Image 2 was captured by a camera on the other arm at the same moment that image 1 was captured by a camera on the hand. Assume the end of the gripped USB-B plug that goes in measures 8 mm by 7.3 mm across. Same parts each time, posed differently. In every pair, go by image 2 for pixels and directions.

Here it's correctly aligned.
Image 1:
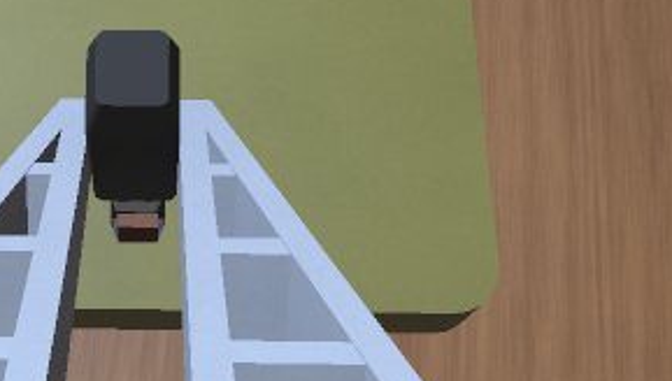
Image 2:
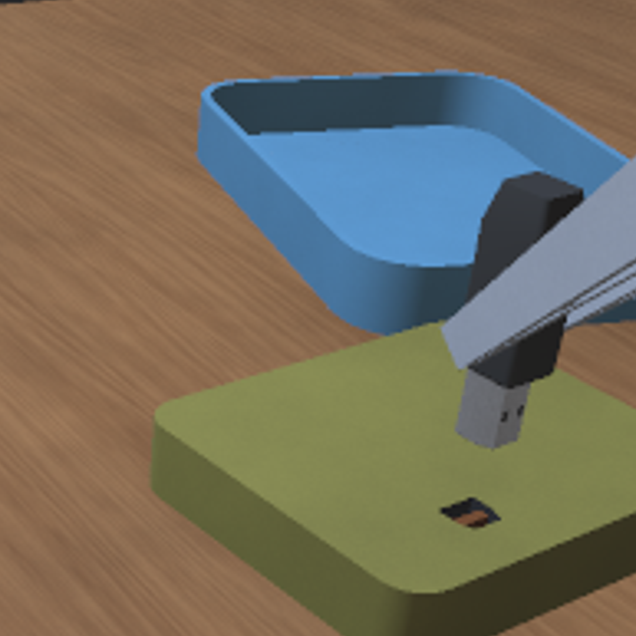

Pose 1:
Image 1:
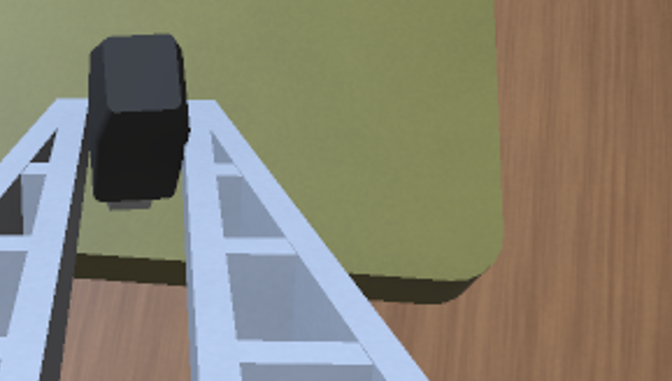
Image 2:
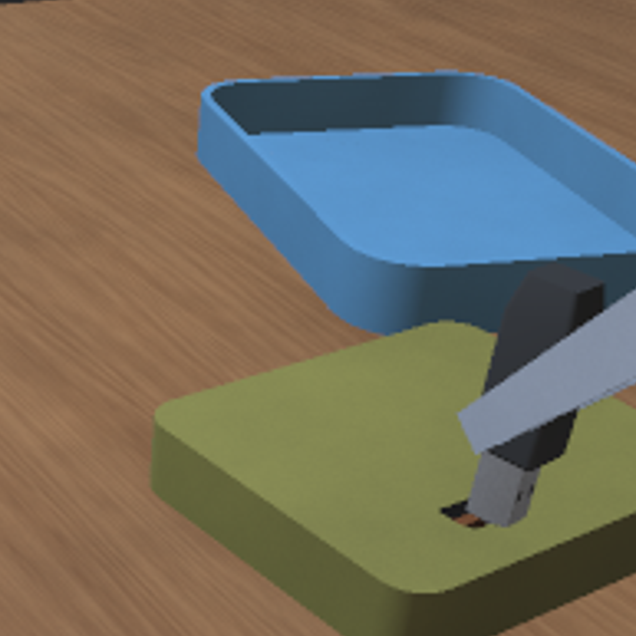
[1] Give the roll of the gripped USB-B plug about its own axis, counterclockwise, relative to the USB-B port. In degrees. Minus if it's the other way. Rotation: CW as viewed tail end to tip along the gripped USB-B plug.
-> 9

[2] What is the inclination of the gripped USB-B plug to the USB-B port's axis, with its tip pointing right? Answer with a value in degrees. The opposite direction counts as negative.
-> -3

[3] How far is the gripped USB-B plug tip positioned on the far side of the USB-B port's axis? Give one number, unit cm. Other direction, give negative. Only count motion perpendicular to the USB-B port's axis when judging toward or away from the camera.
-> -0.16

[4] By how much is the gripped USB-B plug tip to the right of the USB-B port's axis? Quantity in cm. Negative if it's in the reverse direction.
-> 0.41
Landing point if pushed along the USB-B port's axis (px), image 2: (495, 523)

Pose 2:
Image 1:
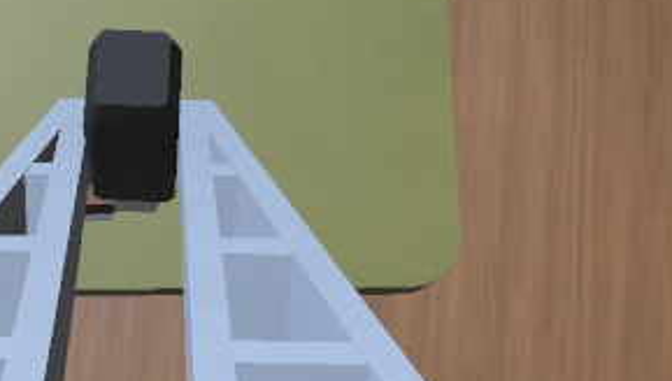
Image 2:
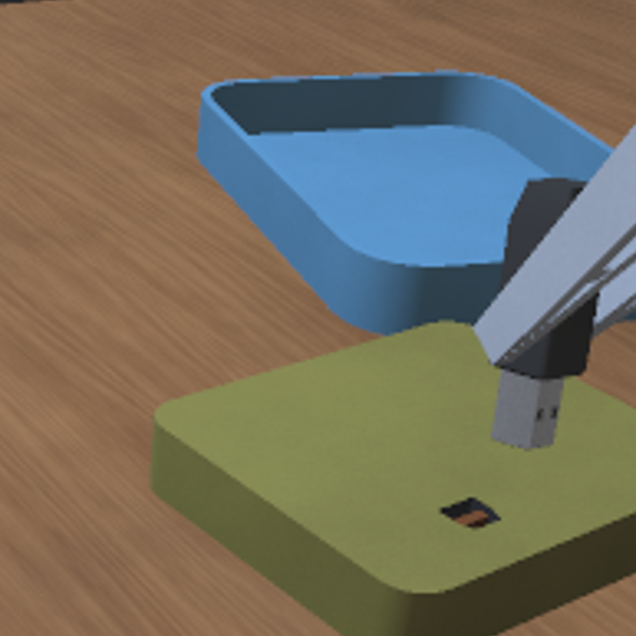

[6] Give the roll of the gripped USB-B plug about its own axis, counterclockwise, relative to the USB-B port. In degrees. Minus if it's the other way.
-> -2

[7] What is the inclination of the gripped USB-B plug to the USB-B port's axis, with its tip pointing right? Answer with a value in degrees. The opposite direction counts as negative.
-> 4

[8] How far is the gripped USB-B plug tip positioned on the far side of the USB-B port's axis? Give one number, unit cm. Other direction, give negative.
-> 0.62

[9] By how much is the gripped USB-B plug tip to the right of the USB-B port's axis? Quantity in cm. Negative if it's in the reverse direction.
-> 0.57
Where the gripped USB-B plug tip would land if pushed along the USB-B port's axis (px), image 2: (510, 502)
